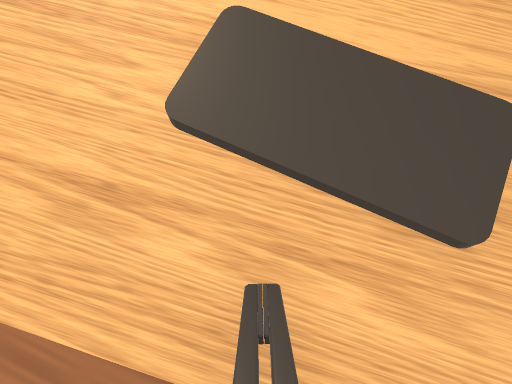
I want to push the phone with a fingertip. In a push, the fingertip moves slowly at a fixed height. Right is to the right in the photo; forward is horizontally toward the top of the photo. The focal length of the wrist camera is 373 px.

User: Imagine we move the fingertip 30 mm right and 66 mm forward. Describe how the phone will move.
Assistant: It slides along with almost no turn.

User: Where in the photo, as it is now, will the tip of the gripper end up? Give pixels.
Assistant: [327, 135]

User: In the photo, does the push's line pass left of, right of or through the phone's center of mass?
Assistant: Through it

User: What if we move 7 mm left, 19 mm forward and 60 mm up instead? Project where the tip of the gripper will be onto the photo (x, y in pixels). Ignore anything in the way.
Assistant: [233, 193]

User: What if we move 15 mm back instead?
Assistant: [262, 328]

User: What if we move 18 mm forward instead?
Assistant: [262, 242]

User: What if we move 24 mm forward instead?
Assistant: [262, 226]
